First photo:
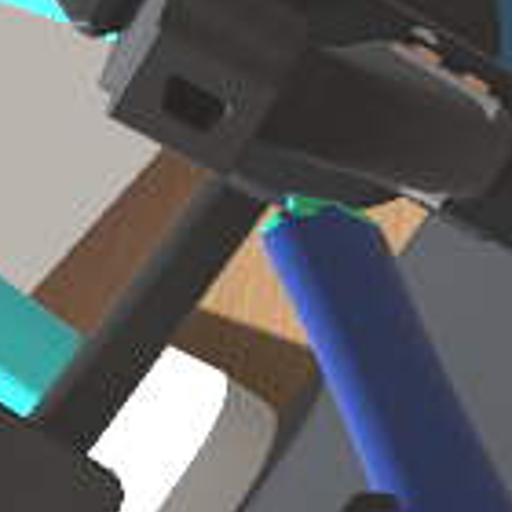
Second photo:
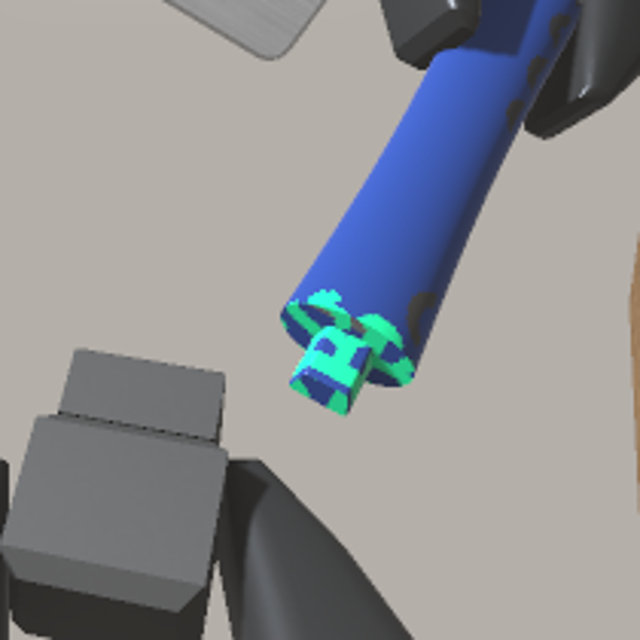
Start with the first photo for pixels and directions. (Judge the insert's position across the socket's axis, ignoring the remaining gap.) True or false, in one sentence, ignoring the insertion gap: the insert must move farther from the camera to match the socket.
False, it must not move farther from the camera.
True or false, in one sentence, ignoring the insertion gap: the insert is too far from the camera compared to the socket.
True, it is too far from the camera.
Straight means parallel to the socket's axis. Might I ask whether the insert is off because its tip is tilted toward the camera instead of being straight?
Yes
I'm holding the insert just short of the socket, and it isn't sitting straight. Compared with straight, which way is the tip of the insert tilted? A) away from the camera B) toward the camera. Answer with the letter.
B
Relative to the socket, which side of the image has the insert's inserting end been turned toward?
Left
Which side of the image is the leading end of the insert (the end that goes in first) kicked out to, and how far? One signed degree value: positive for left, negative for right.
16°
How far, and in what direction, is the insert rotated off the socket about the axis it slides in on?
11 degrees counterclockwise
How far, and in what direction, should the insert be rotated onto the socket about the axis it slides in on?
11 degrees clockwise
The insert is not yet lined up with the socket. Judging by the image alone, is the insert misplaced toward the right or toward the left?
Toward the right
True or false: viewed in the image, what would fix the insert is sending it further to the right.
False
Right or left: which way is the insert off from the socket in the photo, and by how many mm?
Right, 13 mm
